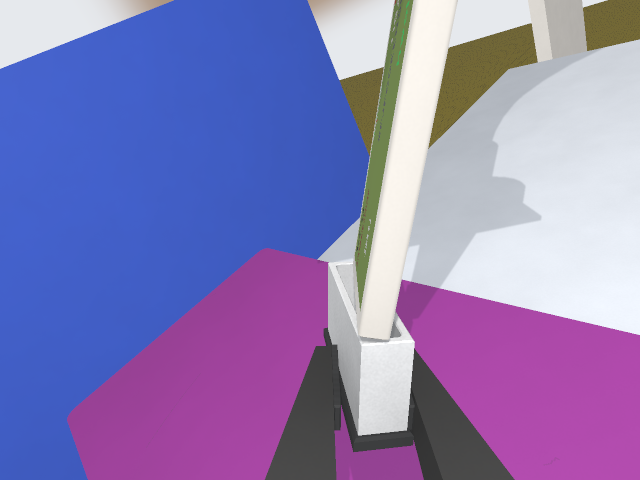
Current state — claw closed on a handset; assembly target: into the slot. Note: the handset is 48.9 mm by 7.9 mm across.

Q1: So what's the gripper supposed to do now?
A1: Tilt the handset's tail end 6.9° to the left, pivoting on its tip. Twist it 10.3° anticlockwise, as seen from its tail end. Shift the handset 1 mm to the left and 3 mm further from the camera. Then guide it straight in.
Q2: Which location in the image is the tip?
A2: (367, 296)
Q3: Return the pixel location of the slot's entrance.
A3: (363, 293)
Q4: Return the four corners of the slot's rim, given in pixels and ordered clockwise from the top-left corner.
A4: (335, 264), (359, 262), (402, 336), (368, 338)
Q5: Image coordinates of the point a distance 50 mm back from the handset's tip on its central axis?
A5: (397, 124)
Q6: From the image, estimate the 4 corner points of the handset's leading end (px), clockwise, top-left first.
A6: (353, 265), (373, 267), (387, 340), (359, 336)
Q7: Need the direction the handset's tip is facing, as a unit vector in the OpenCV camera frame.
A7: [-0.12, 0.94, 0.32]
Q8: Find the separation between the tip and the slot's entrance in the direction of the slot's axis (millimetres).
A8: 1 mm
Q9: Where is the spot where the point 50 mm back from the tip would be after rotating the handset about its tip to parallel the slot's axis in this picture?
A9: (374, 122)
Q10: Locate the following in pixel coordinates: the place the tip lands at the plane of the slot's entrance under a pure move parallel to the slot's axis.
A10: (367, 298)
